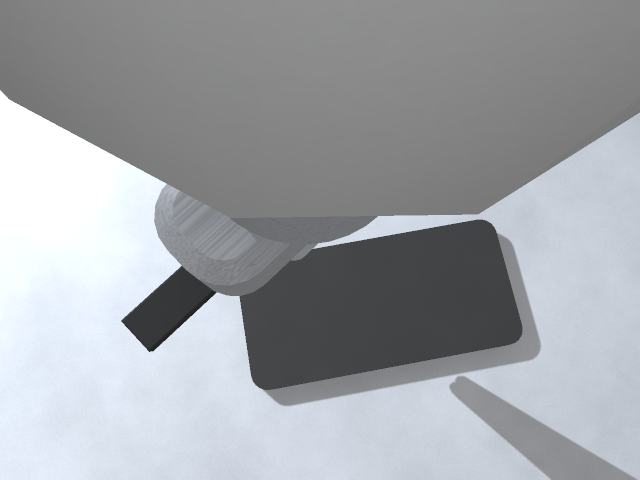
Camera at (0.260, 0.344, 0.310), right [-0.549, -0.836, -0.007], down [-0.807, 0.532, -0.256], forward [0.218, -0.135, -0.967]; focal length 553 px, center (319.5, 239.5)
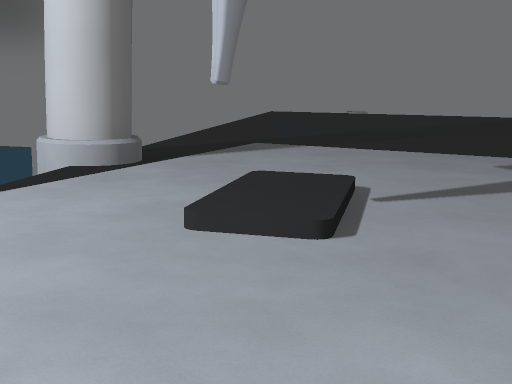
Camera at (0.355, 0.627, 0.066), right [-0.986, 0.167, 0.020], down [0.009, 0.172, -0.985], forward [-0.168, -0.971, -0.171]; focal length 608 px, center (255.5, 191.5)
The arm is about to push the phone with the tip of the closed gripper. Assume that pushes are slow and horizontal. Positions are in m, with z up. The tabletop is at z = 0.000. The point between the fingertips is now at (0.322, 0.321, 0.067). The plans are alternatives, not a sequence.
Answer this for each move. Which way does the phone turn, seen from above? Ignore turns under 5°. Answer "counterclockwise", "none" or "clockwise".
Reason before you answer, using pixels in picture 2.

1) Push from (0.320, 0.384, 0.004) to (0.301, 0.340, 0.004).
Center of mass: (283, 197)
Path: (239, 237) to (264, 215)
The line of the push goes through the center of mass.
That leaves almost no lever to turn it.
Answer: none

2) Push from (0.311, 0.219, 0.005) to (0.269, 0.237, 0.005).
Center of mass: (283, 197)
Path: (218, 177) to (284, 181)
Looking along the push, its line passes 0.058 m left of the center of mass.
Pushing on the left turns it clockwise.
Answer: clockwise

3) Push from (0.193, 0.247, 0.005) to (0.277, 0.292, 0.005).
Center of mass: (283, 197)
Path: (397, 183) to (291, 196)
Looking along the push, its line passes 0.001 m left of the center of mass.
The fingertip meets that side 52° from head-on, so it slides along it, and the force ends up right of the center of mass.
That turns it counterclockwise.
Answer: counterclockwise

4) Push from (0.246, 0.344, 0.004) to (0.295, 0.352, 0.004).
Center of mass: (283, 197)
Path: (374, 215) to (282, 220)
Looking along the push, its line passes 0.055 m left of the center of mass.
Pushing on the left turns it clockwise.
Answer: clockwise

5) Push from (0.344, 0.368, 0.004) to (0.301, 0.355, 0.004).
Center of mass: (283, 197)
Path: (178, 230) to (271, 222)
Looking along the push, its line passes 0.053 m right of the center of mass.
Pushing on the right turns it counterclockwise.
Answer: counterclockwise

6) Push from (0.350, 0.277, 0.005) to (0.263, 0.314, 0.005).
Center of mass: (283, 197)
Path: (161, 192) to (325, 203)
Looking along the push, its line passes 0.011 m right of the center of mass.
Pushing on the right turns it counterclockwise.
Answer: counterclockwise

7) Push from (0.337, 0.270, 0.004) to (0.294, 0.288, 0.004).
Center of mass: (283, 197)
Path: (184, 191) to (259, 196)
Looking along the push, its line passes 0.001 m left of the center of mass.
That leaves almost no lever to turn it.
Answer: none

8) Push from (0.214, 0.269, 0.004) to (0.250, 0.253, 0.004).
Center of mass: (283, 197)
Path: (381, 189) to (319, 185)
Looking along the push, its line passes 0.051 m right of the center of mass.
Pushing on the right turns it counterclockwise.
Answer: counterclockwise
